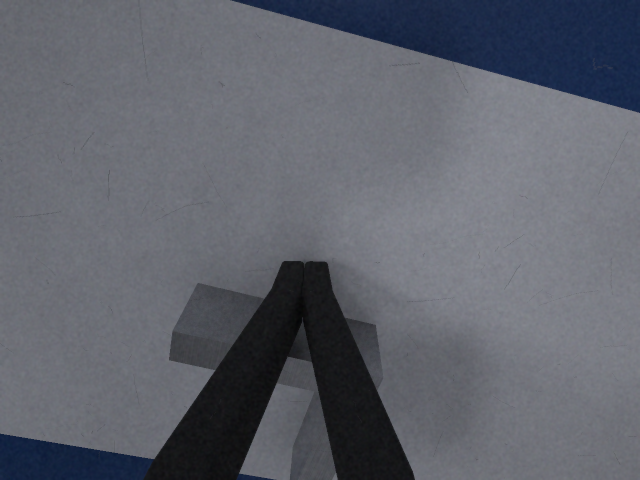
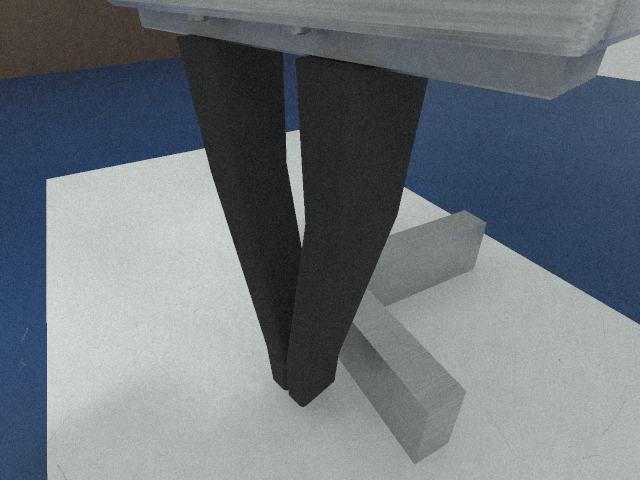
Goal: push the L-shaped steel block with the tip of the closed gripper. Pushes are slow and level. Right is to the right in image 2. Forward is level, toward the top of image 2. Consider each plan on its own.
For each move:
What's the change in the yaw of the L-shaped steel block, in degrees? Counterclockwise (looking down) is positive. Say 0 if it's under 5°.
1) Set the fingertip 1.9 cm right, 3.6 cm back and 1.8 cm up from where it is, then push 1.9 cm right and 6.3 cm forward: 15
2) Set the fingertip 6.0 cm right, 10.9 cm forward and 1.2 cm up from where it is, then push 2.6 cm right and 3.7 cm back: -22
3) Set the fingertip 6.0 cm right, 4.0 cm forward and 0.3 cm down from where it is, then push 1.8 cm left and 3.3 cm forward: 18
